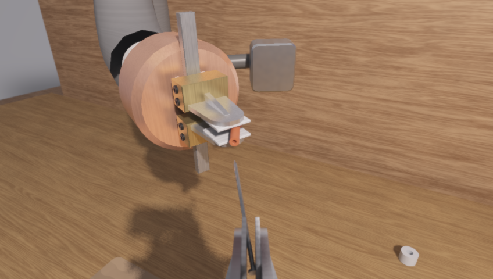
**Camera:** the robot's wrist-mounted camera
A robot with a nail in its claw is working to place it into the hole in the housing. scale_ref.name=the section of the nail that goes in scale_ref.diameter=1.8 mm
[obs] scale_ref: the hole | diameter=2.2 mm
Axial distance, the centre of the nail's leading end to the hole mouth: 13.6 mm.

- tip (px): [234, 160]
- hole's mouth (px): [234, 141]
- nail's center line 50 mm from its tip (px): [251, 259]
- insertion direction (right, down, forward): [0.01, -0.50, 0.86]
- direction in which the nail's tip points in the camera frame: [-0.16, -0.68, 0.72]
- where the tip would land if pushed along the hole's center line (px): [235, 146]
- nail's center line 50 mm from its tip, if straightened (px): [228, 242]
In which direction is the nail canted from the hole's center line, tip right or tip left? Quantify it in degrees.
left, 10°
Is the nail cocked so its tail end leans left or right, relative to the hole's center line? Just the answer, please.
right
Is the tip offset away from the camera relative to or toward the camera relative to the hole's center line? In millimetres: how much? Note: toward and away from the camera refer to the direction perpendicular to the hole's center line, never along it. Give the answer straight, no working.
away, 2.6 mm
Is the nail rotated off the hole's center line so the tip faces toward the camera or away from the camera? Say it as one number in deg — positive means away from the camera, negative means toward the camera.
-12
